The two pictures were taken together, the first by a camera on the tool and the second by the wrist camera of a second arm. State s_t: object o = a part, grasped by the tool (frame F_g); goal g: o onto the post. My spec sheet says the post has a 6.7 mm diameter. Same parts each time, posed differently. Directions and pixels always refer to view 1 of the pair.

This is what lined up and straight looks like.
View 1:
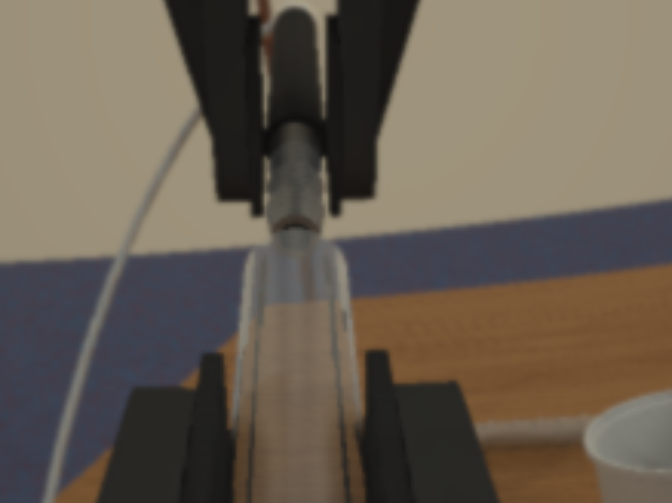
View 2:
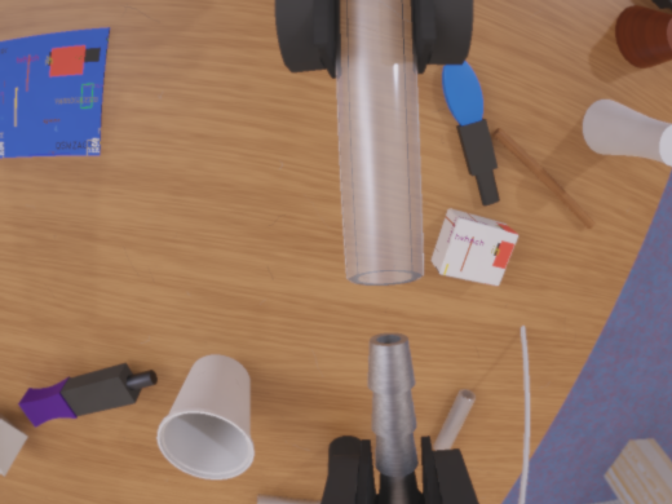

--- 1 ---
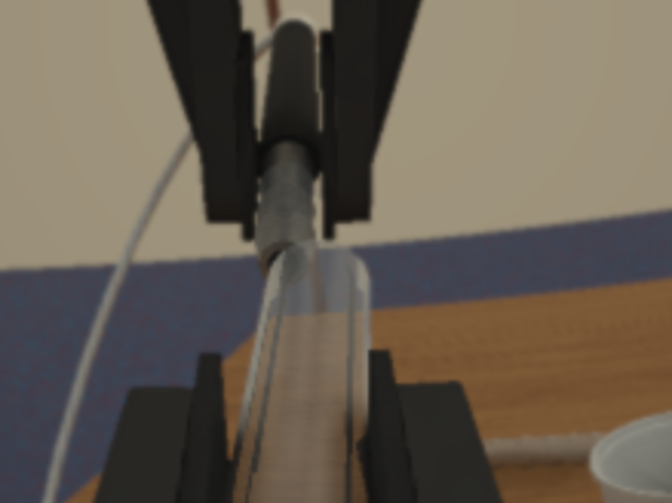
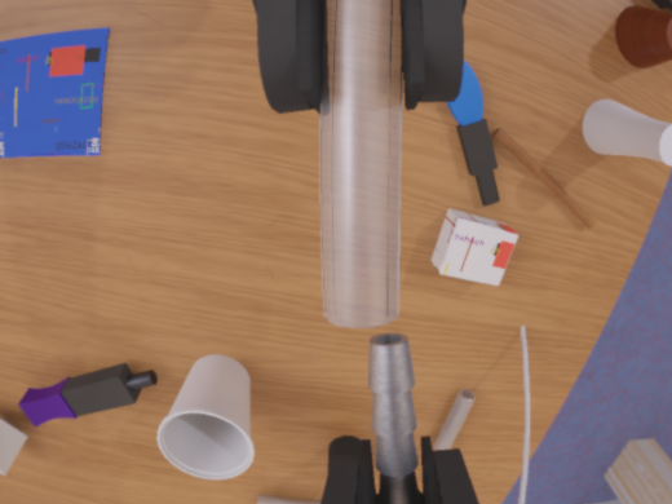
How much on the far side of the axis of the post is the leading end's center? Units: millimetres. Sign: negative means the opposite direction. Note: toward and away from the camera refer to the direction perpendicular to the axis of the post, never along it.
0.6
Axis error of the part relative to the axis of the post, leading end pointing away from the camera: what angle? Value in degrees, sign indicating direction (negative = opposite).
2
